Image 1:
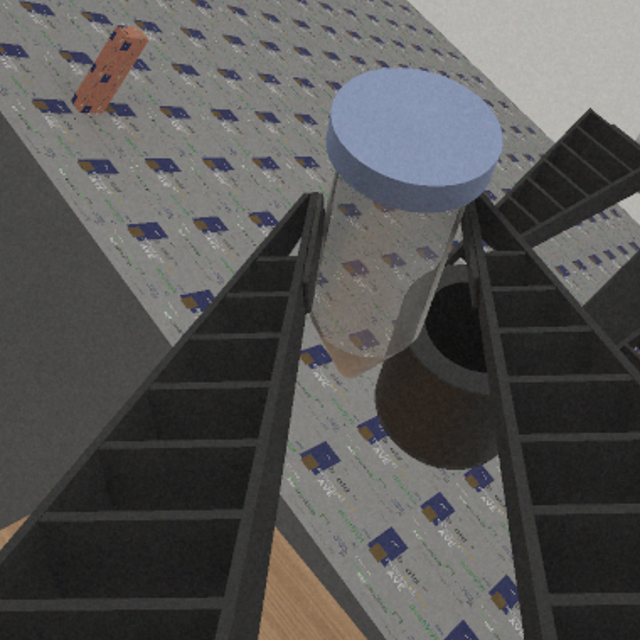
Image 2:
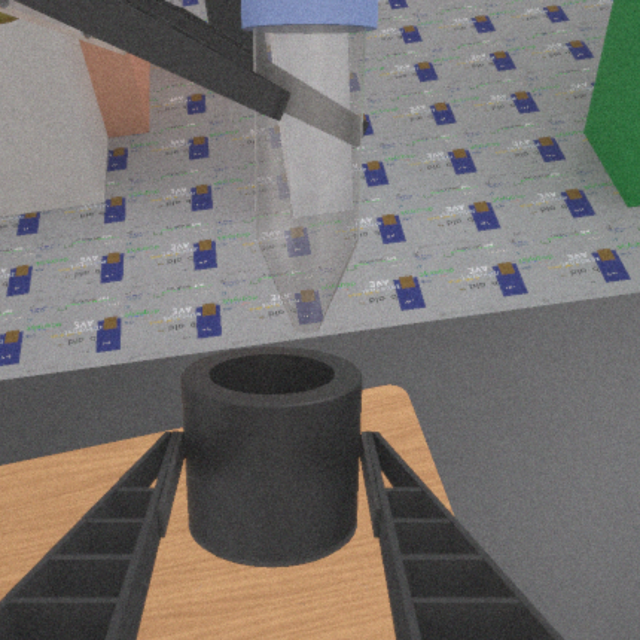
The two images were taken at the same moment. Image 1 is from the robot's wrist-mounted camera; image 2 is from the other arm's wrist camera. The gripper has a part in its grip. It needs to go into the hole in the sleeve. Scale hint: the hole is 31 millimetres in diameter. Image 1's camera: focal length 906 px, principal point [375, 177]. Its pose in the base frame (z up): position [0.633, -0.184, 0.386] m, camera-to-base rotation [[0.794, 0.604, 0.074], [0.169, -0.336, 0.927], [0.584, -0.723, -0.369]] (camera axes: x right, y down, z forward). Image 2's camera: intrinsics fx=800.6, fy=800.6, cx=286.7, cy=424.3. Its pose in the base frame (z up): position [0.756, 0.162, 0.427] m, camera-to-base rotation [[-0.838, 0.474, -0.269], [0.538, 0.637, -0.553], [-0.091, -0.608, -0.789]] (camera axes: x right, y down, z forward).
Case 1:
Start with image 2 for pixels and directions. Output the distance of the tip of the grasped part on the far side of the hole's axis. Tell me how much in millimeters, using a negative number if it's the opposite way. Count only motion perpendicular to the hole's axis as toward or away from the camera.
39
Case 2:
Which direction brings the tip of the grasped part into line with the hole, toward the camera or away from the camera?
toward
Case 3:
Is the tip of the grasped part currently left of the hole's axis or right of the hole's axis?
right
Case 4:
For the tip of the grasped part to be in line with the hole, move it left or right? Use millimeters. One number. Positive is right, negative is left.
-9
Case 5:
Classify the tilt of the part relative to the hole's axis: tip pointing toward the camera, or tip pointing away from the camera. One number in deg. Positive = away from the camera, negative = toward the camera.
0
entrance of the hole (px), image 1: [478, 325]
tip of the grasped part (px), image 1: [350, 366]
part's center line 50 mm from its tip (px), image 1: [384, 242]
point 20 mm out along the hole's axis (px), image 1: [497, 281]
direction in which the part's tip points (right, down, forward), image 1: [-0.17, 0.70, 0.69]
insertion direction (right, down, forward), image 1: [-0.17, 0.70, 0.69]
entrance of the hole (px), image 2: [271, 372]
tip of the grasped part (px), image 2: [306, 329]
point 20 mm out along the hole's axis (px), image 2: [271, 292]
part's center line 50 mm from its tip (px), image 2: [308, 148]
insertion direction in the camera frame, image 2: [0.00, 0.92, 0.38]
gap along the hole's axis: 0 mm
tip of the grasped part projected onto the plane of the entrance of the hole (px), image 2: [306, 329]
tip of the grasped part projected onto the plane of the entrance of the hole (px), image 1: [349, 366]
